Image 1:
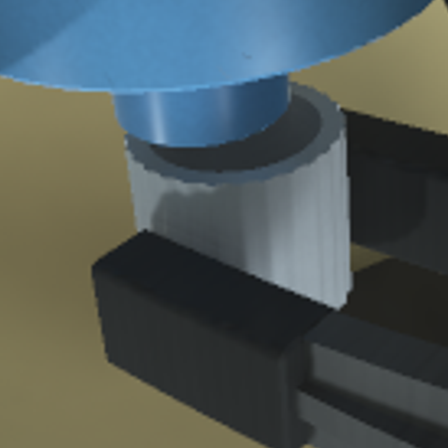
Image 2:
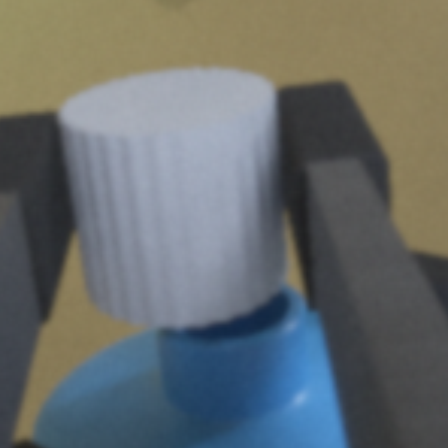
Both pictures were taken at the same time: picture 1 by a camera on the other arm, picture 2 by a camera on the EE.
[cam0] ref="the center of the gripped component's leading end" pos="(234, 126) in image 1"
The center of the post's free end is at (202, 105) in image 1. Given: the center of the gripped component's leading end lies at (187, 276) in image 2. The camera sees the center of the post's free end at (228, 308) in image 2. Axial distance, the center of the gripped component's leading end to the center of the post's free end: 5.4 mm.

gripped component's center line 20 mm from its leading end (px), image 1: (246, 257)
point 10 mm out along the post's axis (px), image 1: (210, 177)
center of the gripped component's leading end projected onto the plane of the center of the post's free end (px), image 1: (230, 87)
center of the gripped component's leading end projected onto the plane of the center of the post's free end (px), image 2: (191, 311)
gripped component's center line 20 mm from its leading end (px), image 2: (170, 135)
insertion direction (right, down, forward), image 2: [0.13, 0.97, 0.19]

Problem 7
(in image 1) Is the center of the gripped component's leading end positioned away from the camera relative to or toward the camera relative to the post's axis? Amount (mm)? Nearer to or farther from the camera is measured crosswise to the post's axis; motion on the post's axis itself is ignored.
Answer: away, 4 mm

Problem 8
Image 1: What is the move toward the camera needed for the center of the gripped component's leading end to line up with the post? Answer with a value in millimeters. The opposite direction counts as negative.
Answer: 4
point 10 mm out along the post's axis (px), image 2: (222, 242)

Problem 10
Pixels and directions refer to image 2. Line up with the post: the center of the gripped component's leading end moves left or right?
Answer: right
